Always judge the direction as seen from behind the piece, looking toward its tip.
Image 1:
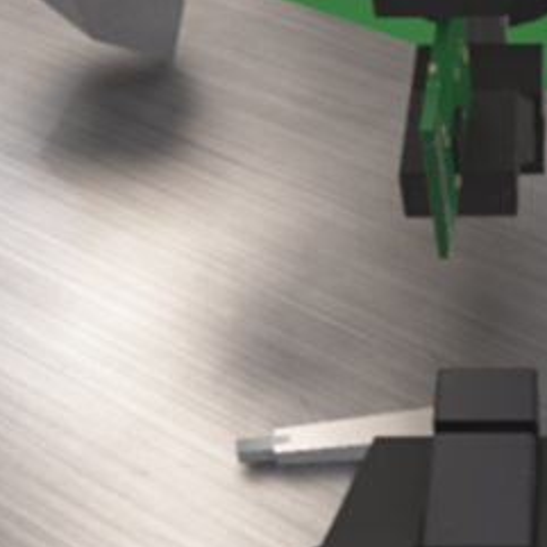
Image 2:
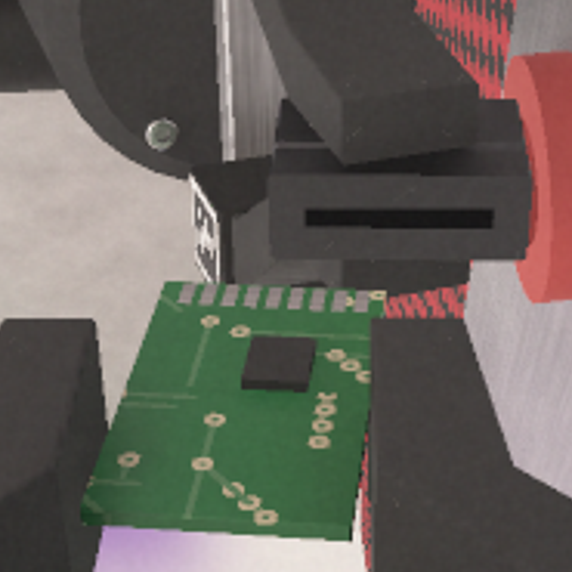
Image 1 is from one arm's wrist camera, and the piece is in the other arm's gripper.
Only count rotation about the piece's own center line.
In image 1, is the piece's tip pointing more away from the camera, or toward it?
Toward
